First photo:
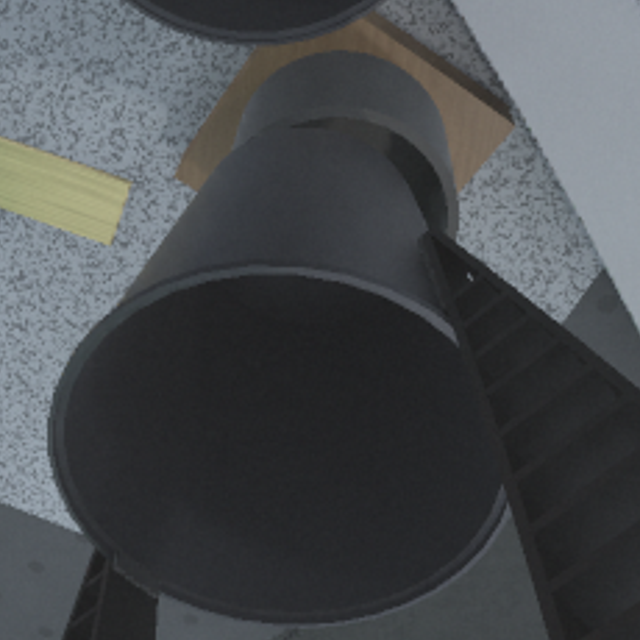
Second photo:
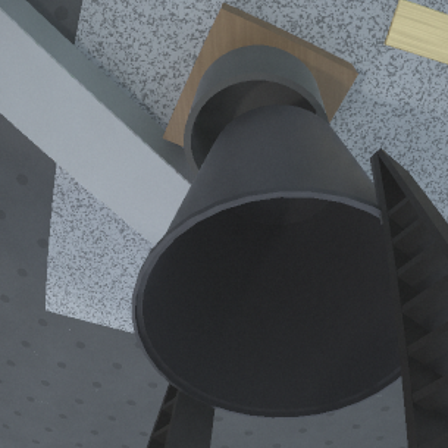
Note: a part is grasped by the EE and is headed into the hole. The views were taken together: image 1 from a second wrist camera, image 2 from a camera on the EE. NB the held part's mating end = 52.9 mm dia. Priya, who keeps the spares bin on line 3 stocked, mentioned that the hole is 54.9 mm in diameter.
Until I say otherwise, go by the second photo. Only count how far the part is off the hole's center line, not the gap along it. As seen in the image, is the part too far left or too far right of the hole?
Too far right
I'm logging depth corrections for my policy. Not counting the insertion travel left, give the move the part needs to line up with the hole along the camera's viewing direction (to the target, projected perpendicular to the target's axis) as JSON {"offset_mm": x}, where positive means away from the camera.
{"offset_mm": -3.7}
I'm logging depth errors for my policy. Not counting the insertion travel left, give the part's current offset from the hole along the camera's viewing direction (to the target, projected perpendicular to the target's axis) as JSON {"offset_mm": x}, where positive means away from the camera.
{"offset_mm": 3.7}
